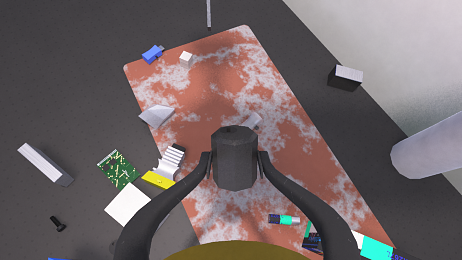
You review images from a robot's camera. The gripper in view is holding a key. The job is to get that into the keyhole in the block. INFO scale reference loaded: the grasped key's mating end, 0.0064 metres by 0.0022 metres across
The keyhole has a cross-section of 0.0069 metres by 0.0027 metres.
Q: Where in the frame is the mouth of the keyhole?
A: (228, 129)
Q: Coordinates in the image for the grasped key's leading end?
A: (209, 31)
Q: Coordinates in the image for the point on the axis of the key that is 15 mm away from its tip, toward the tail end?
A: (208, 7)
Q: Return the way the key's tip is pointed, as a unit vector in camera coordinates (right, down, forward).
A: [0.00, 0.90, 0.43]
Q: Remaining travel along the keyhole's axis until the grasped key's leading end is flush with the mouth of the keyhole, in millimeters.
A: 64.2 mm
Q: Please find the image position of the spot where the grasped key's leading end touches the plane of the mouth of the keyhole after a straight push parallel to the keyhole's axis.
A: (213, 118)
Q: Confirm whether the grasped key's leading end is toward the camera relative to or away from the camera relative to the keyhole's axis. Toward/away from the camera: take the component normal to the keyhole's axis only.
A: away
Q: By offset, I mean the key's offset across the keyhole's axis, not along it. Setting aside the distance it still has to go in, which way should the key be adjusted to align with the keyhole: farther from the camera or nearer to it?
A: Nearer
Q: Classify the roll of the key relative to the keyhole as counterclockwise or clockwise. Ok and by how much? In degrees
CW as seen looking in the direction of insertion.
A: Unclear from this view: somewhere between 31 deg clockwise and 19 deg counterclockwise. A closer look or another angle would help.
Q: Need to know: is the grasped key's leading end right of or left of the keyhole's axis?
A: left
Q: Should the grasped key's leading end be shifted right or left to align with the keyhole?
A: right
